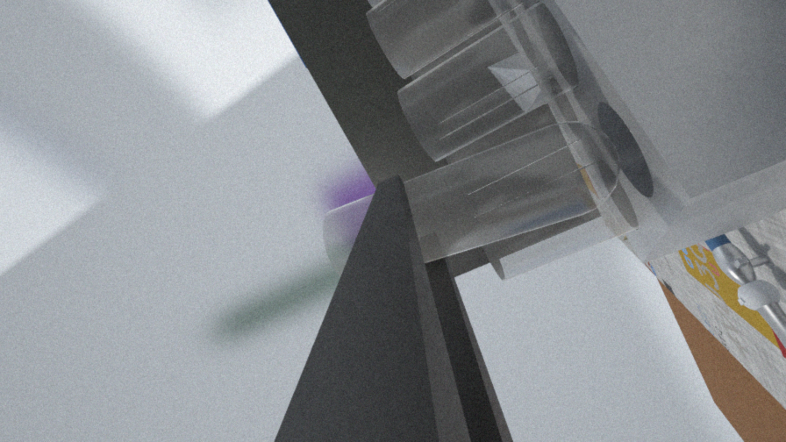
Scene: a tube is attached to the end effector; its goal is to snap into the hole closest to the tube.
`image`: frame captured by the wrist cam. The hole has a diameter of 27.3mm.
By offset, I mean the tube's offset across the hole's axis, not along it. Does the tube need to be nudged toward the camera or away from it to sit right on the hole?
Toward it
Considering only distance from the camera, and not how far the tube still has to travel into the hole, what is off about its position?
It is too far from the camera
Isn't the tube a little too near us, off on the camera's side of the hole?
No
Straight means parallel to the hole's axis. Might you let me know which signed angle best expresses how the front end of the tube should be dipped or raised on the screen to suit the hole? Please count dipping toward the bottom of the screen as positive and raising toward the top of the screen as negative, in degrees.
-7°
